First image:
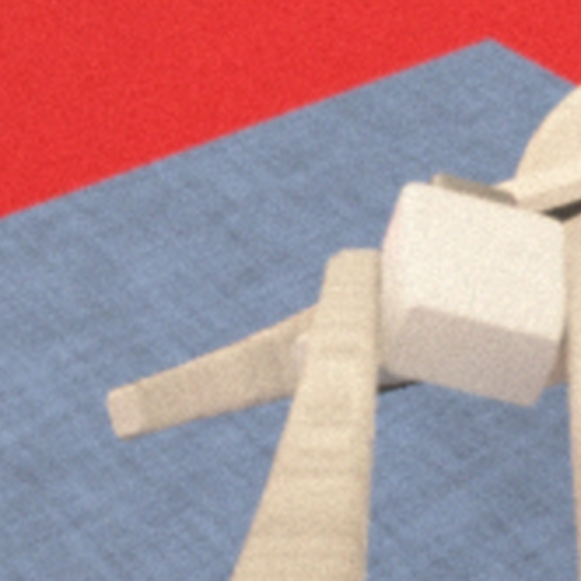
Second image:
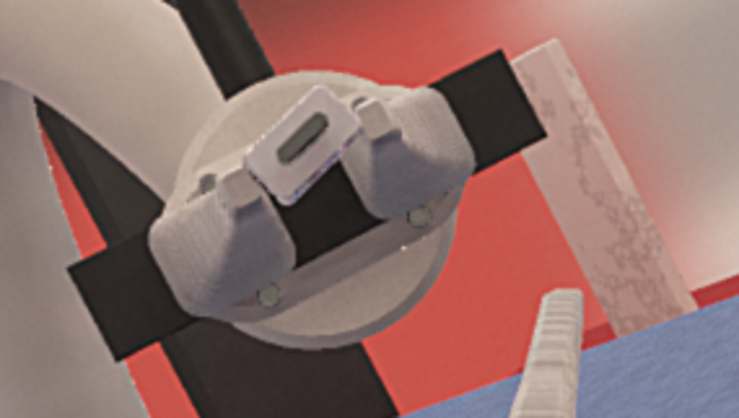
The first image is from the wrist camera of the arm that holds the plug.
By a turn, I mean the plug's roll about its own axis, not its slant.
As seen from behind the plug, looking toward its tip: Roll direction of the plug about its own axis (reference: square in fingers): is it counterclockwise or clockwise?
Clockwise

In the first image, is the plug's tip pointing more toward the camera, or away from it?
Away

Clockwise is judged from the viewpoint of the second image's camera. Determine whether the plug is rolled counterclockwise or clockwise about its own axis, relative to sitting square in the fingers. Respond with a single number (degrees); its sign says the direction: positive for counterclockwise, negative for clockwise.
18

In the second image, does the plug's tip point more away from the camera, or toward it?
Toward
